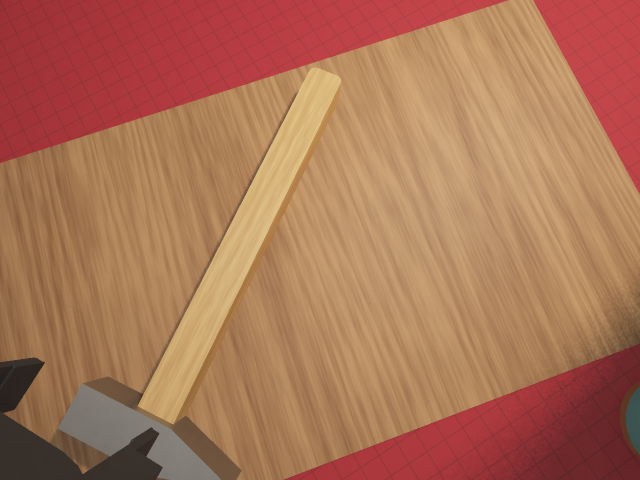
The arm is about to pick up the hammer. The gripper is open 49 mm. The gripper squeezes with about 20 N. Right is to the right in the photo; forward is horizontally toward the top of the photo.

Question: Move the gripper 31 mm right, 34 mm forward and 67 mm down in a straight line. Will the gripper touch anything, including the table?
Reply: No.
